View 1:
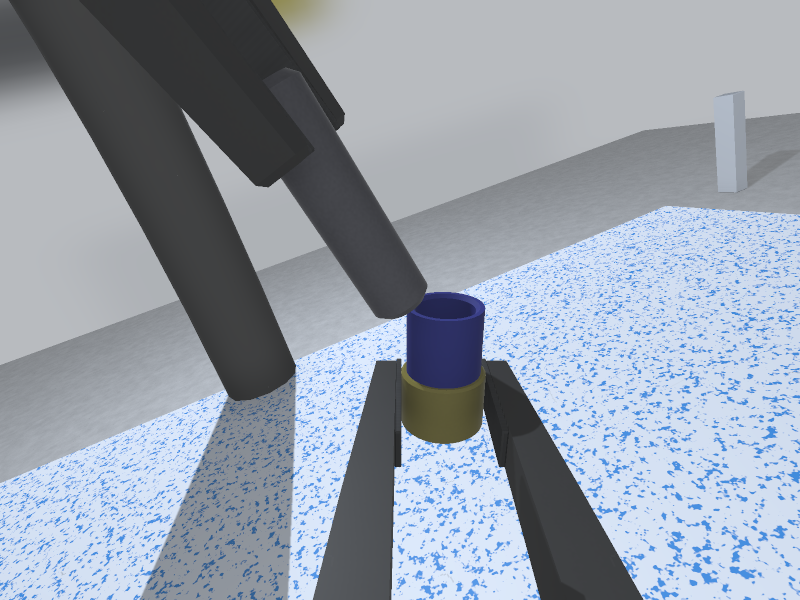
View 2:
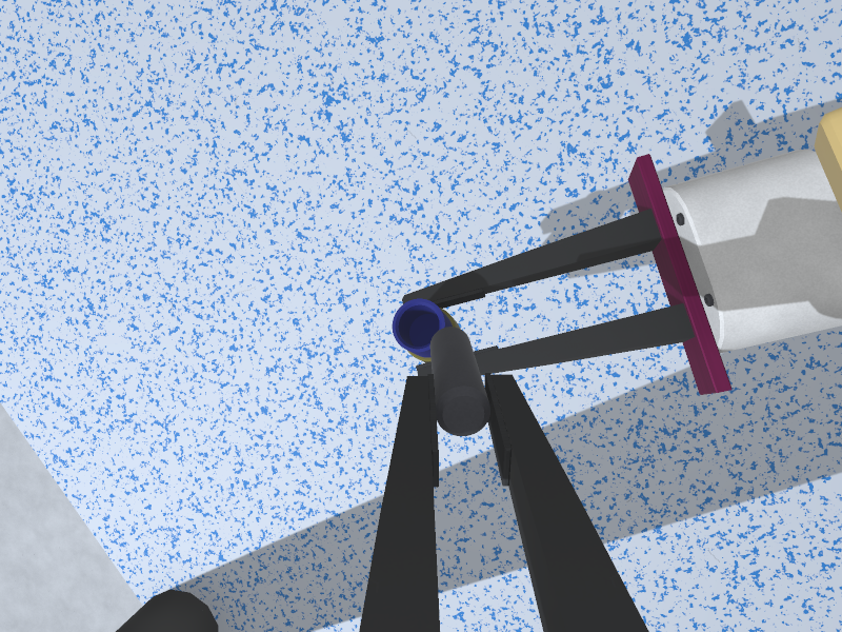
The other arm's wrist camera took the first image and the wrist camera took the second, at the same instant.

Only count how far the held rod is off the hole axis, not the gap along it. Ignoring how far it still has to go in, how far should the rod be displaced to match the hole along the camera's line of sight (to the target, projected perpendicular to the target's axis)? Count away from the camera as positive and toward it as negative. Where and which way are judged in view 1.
+12.2 mm
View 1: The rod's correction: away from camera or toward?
Away from the camera.
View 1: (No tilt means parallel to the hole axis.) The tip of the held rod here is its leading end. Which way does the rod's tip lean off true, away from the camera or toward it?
Away
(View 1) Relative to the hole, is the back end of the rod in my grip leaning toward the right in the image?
No
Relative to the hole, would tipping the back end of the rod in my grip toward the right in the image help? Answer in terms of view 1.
Yes
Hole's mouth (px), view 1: [445, 305]
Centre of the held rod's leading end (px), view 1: [404, 304]
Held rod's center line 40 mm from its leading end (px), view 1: [315, 166]
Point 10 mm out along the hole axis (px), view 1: [446, 271]
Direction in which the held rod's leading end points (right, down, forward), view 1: [0.49, 0.76, 0.42]
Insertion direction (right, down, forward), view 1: [0.00, 0.93, 0.38]
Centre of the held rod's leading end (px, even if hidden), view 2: [450, 344]
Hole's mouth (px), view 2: [418, 325]
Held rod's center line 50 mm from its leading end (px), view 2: [460, 400]
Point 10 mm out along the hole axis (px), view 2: [412, 320]
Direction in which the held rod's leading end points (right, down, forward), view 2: [-0.02, -0.29, 0.96]
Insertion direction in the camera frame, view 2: [0.22, 0.17, 0.96]
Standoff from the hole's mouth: 5.0 mm
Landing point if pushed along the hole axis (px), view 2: [452, 346]
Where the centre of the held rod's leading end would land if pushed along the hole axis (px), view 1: [404, 322]
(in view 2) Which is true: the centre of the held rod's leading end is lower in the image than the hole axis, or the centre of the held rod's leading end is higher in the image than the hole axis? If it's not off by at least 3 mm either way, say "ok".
Lower
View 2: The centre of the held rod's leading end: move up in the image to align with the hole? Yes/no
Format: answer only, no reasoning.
Yes
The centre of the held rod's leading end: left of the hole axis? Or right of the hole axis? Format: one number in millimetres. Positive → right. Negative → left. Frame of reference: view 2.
13.9
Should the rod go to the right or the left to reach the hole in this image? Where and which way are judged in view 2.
The left
